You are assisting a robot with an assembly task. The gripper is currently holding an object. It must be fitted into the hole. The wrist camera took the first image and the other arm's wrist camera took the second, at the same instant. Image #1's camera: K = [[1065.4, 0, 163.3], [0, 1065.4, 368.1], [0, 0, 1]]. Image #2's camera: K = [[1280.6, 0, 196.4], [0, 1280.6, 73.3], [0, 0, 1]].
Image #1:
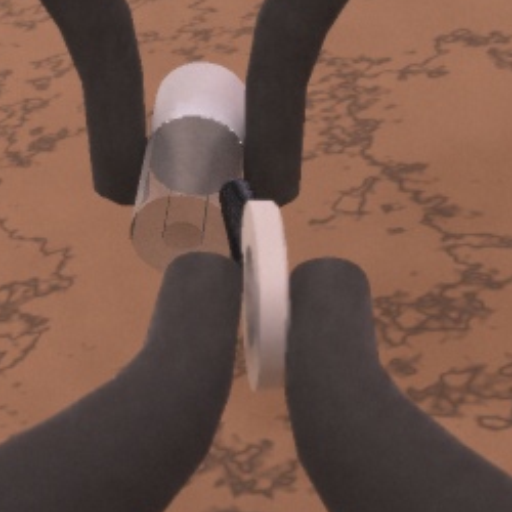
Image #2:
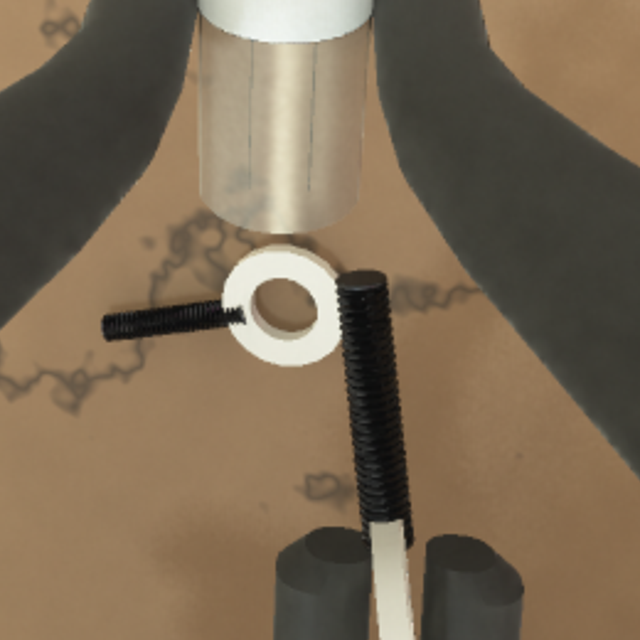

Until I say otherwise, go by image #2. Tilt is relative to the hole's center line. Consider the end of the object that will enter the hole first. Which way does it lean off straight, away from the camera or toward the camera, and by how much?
Away from the camera, 18°
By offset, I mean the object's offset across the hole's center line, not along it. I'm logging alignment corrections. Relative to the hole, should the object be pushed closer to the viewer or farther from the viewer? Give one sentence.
It should be pushed farther from the viewer.
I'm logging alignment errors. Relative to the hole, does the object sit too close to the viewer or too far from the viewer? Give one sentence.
It sits too close to the viewer.
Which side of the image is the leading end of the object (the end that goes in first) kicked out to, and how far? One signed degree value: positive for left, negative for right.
9°
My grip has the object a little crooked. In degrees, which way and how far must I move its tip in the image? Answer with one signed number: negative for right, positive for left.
-9°
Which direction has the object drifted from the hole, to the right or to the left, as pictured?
It has drifted to the right.
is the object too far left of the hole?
no
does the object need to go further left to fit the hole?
yes
